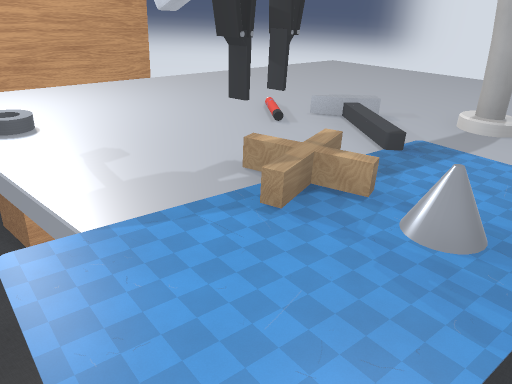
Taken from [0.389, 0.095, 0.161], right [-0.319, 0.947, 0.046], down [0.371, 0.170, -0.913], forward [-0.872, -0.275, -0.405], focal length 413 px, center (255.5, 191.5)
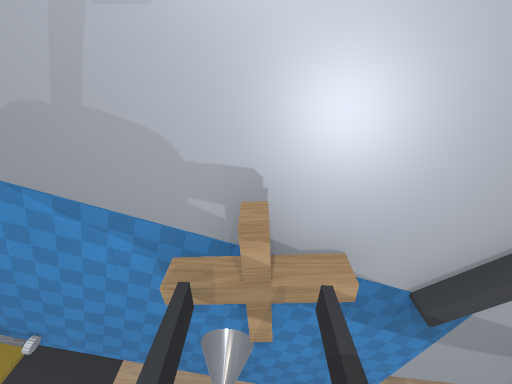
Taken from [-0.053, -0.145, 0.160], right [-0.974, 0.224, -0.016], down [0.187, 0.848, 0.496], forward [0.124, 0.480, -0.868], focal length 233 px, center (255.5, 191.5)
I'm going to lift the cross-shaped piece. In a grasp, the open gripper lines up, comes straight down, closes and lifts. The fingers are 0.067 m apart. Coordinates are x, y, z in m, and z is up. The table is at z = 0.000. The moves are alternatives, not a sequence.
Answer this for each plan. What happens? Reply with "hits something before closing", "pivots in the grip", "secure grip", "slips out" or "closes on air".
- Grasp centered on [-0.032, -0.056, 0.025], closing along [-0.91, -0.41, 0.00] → slips out
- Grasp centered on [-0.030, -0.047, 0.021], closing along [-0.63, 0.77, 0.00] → slips out
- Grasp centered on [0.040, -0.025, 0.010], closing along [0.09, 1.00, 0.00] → hits something before closing
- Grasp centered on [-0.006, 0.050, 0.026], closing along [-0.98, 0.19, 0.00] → secure grip
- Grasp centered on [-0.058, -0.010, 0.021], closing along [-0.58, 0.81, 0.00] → hits something before closing
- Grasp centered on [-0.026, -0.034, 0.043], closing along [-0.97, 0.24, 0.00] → closes on air
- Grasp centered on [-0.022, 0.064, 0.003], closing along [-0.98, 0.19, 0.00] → secure grip
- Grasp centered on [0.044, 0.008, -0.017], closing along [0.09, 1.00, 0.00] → hits something before closing
